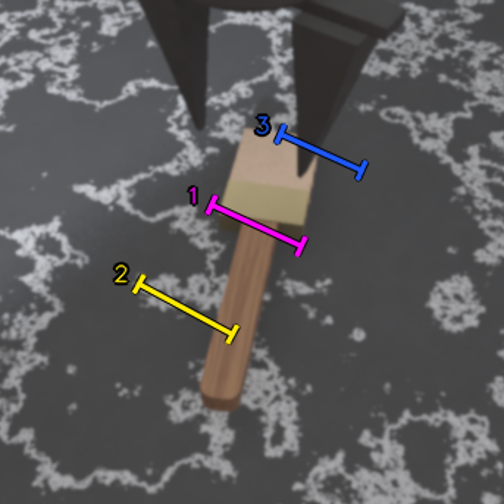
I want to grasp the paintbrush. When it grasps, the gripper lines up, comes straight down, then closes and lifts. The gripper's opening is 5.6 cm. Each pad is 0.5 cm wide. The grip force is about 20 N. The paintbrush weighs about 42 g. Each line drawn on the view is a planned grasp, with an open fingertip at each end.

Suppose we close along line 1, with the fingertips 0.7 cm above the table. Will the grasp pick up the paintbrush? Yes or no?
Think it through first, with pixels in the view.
Open fingertips: (211, 204) and (301, 246)
Way in: clear.
The fingers overlap it by 0.6 cm from their tips.
Width at the pads: 3.5 cm
Once gripped, the pads press on it about 20° from head-on.
Weight: about 42 g
Center of mass: (260, 227), 0.5 cm horizontally from the middle of where it's gripped
The pads can hold that.
Answer: Yes
